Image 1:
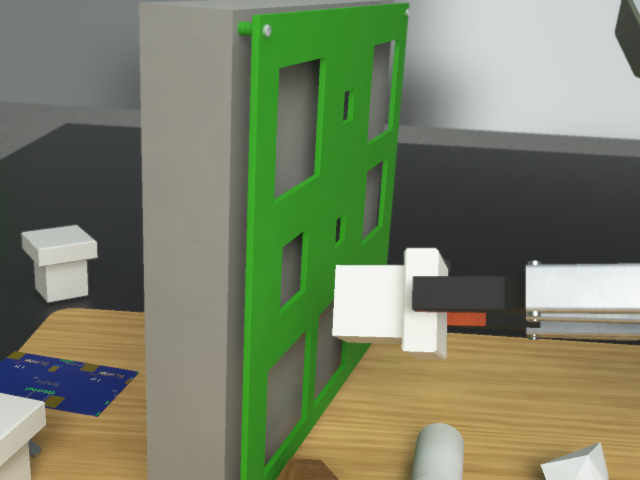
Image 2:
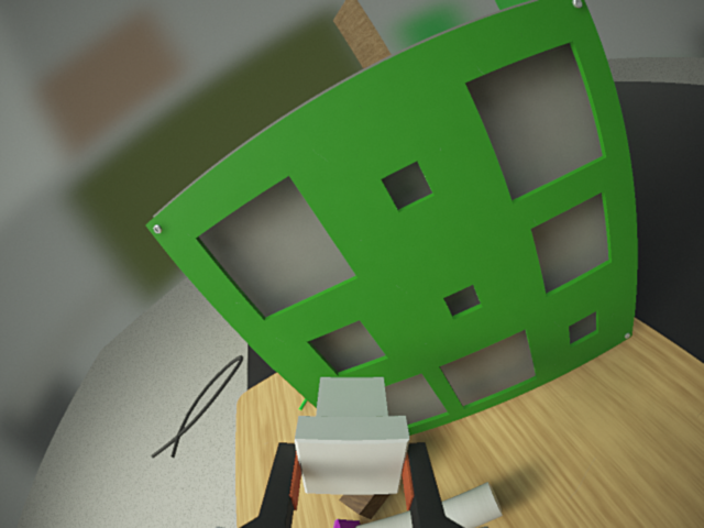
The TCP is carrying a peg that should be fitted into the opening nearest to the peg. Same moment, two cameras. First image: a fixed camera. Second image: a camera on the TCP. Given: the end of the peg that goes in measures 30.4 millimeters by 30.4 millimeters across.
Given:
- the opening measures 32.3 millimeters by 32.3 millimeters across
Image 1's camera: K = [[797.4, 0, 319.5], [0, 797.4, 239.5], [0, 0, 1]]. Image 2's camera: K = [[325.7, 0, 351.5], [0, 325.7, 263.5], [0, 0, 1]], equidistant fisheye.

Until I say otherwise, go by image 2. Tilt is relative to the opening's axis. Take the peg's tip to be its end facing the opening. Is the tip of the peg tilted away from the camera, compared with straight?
Yes
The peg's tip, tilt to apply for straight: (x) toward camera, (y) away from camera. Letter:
x
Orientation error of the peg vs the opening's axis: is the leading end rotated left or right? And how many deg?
1° left
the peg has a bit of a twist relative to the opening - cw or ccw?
cw
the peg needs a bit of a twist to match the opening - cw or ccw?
ccw
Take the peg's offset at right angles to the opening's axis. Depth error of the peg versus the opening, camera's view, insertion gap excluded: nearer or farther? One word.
farther
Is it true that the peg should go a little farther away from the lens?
No
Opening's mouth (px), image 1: x=294, y=270
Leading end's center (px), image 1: x=342, y=305
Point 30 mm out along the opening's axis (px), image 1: x=357, y=281
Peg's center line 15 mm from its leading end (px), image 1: x=375, y=305
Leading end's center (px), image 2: x=351, y=399
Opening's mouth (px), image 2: x=347, y=350
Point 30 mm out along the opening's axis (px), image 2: x=346, y=395
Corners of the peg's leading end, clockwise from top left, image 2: x=320, y=377, x=383, y=377, x=380, y=418, x=323, y=418
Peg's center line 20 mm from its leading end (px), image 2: x=351, y=428
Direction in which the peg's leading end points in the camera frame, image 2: [0.00, -0.36, 0.93]
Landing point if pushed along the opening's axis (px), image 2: x=352, y=364
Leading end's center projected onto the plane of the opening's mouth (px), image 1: x=291, y=295
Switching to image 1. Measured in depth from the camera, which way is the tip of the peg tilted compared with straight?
Toward the camera
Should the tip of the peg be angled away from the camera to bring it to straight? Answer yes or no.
yes
